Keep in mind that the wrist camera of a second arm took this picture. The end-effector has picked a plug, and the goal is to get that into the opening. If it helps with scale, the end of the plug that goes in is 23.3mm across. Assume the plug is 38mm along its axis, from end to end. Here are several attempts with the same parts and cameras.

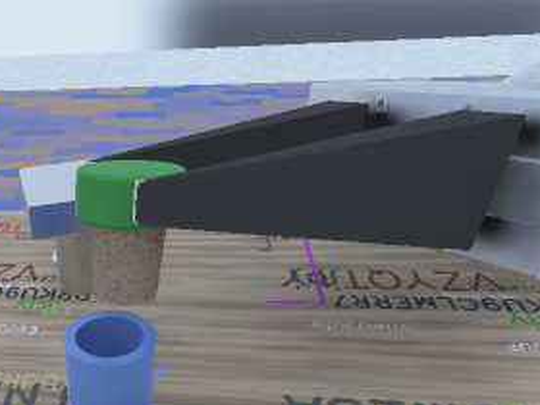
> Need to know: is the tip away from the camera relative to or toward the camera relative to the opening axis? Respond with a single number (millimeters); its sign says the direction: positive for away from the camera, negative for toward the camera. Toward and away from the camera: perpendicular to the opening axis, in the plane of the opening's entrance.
7.6
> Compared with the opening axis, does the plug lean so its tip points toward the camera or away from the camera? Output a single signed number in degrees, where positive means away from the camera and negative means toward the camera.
-12

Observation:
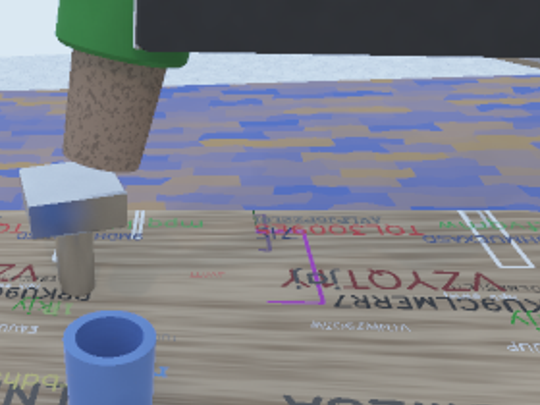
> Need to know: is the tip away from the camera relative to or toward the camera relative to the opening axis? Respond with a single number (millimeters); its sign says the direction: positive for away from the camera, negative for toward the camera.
4.9
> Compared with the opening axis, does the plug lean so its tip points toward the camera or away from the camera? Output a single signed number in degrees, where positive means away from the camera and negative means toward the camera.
-5

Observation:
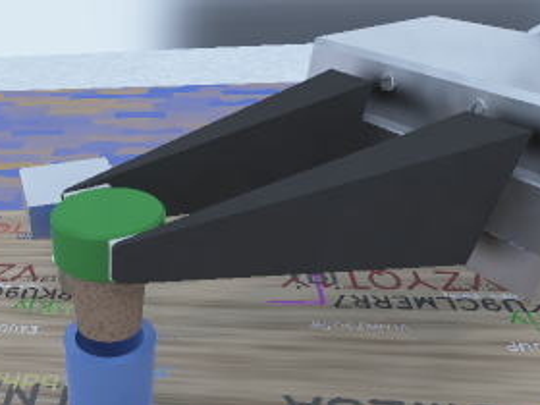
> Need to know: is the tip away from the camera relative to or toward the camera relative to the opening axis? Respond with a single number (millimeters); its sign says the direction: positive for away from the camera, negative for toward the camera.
0.0
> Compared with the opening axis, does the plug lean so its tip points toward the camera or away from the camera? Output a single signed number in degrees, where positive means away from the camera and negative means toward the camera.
0

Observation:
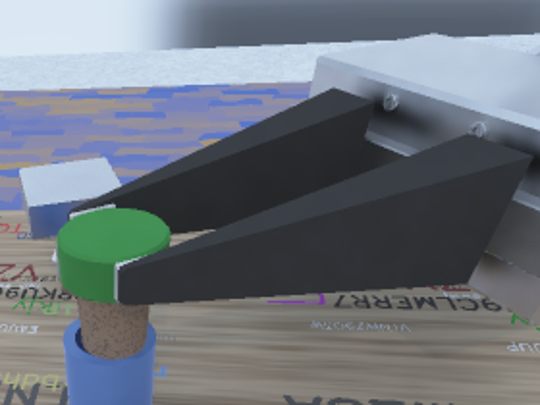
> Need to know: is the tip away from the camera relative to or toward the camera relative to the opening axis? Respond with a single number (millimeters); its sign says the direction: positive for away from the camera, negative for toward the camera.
-2.4
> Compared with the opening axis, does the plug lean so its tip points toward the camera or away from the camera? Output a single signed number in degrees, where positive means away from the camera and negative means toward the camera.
0

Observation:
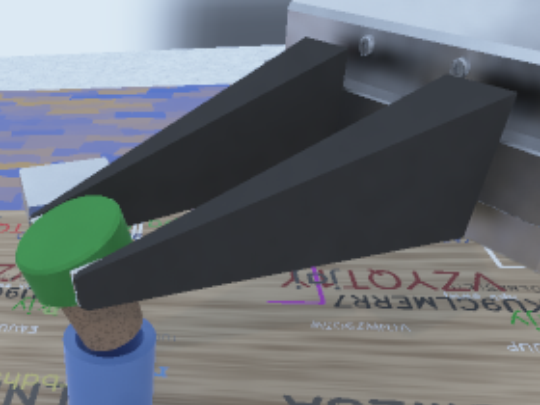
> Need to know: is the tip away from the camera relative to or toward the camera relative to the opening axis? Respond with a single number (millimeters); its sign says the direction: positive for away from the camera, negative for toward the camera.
-2.3
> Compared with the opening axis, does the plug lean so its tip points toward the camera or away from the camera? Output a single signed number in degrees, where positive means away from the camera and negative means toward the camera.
7

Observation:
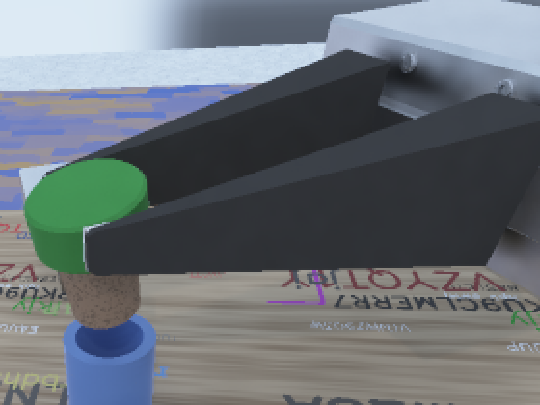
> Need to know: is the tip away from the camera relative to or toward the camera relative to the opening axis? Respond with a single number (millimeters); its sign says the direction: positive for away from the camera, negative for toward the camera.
-5.1
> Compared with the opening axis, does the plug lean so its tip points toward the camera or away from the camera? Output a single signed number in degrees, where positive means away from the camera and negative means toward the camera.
8

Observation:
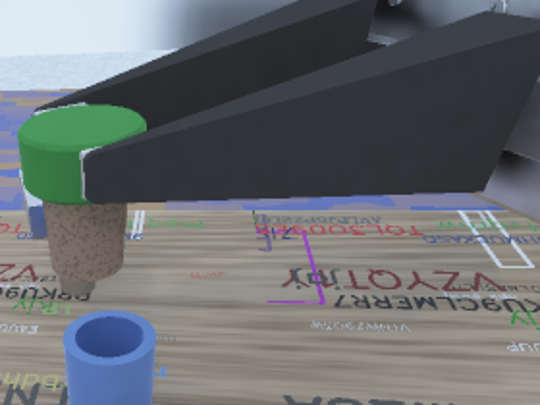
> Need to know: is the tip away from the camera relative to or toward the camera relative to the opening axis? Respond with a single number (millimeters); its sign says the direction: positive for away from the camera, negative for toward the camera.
-1.4
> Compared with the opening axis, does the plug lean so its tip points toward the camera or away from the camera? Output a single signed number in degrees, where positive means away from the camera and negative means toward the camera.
0

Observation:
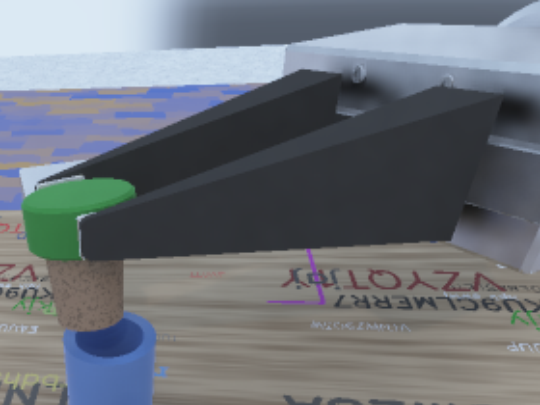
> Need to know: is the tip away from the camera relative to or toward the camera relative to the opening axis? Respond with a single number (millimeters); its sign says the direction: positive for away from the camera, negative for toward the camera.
-2.3
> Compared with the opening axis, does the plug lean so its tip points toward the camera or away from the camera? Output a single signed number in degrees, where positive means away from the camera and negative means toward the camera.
-9
